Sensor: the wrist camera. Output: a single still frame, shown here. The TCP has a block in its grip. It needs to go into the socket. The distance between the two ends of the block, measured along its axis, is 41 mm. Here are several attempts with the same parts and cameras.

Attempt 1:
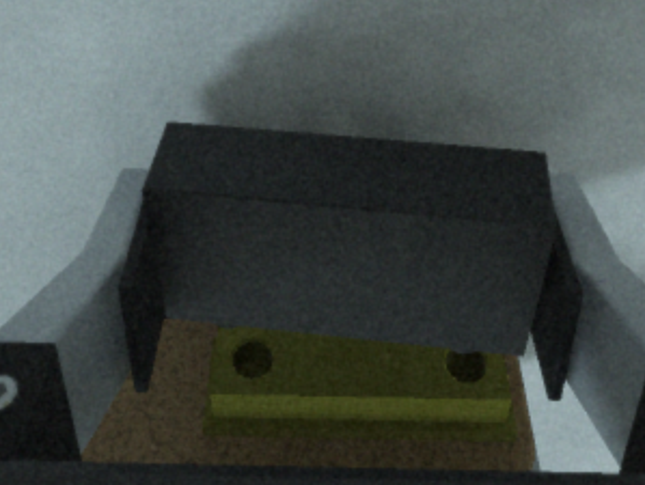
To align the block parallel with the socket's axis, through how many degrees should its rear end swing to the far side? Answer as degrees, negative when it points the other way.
0
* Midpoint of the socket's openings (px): (359,360)

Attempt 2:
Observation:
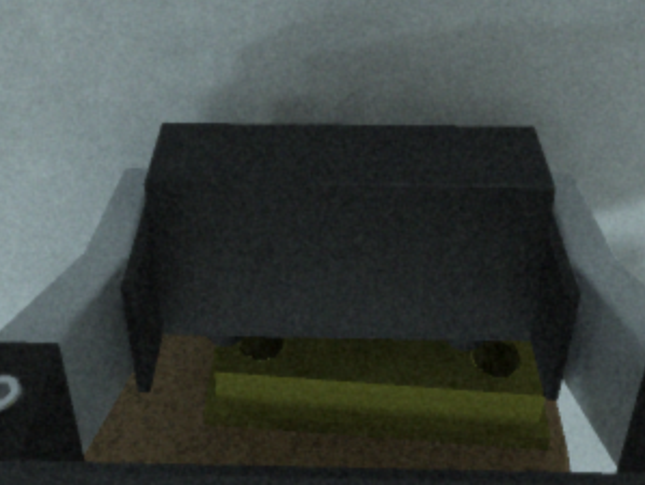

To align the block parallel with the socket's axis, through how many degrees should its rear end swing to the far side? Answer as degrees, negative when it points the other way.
0
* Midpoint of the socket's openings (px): (378,347)

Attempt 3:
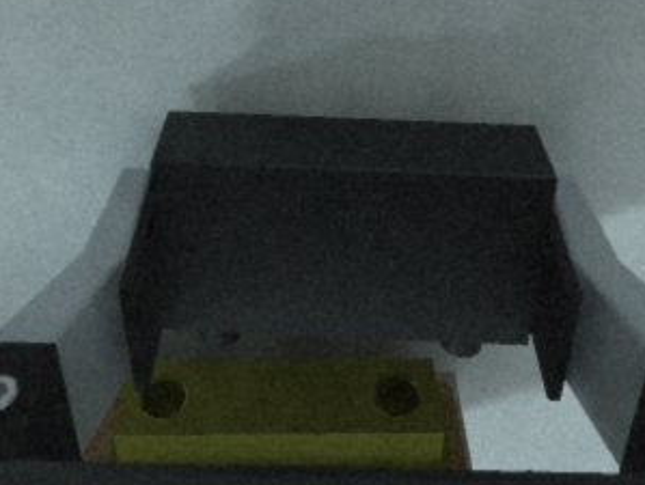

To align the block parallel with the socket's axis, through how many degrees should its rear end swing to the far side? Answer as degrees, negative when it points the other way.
-5
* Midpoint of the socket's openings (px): (279,395)

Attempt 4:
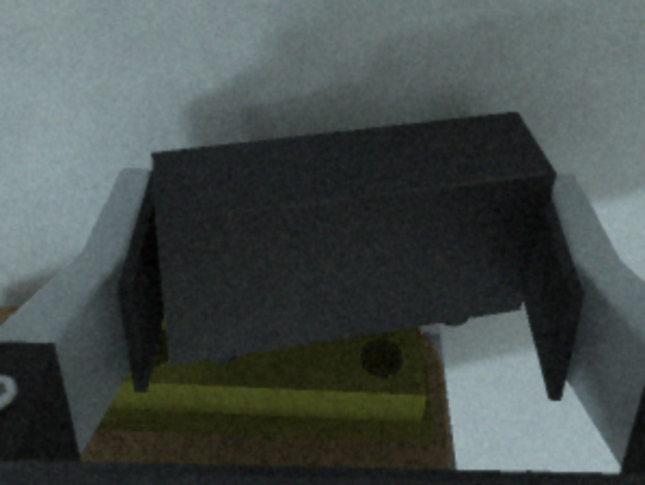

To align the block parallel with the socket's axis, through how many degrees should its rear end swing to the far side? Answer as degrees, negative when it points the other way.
0
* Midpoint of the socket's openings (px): (268,350)

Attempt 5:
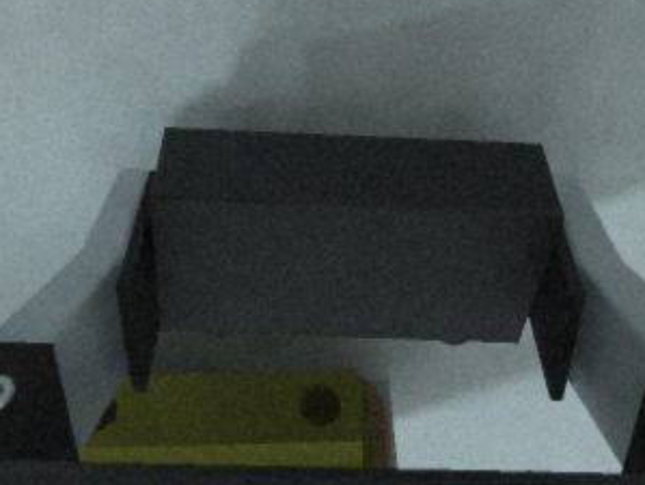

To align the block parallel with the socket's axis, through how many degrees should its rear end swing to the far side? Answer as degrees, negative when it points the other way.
8
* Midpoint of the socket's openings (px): (208,407)

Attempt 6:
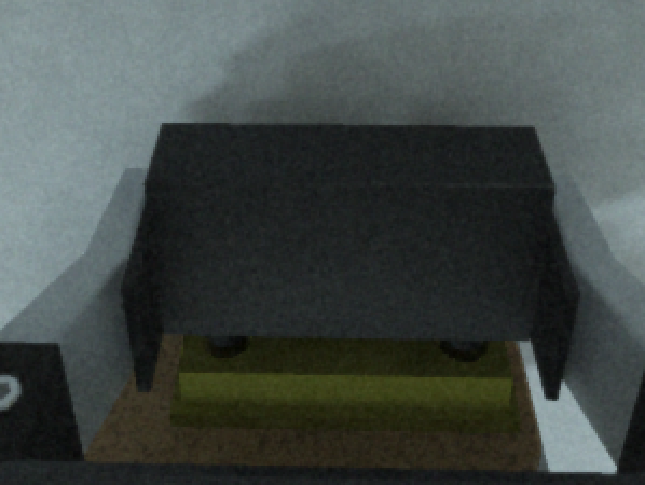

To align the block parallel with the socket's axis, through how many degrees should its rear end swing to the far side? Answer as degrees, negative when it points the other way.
0
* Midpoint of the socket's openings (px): (344,338)

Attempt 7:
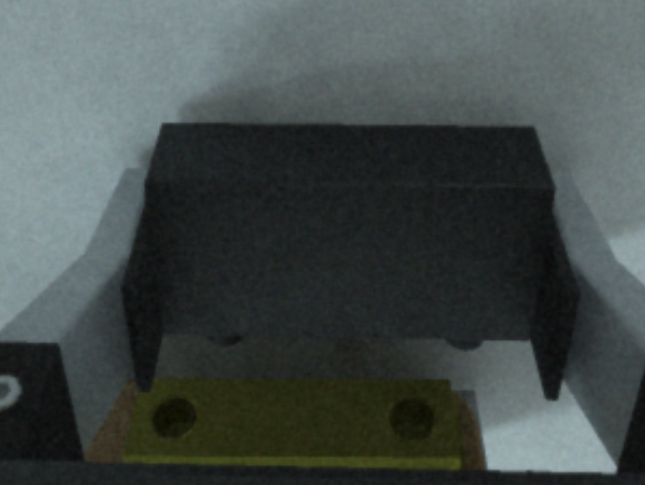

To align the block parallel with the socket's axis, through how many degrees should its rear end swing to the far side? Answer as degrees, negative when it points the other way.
0
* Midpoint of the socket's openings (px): (292,416)

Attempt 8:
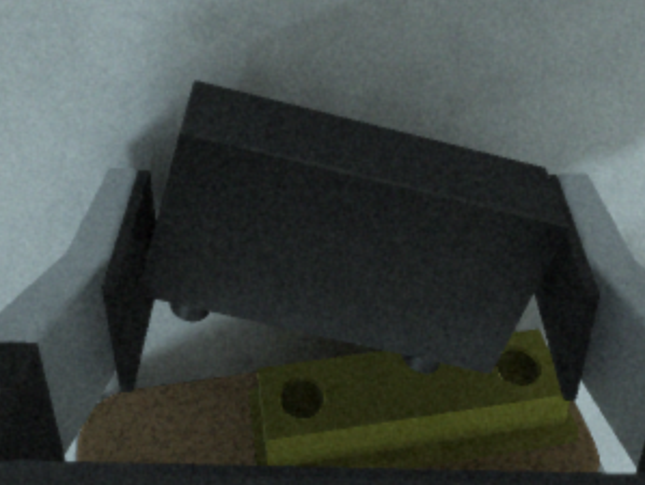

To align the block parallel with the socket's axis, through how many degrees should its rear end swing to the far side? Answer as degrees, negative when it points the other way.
-4
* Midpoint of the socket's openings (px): (411,380)
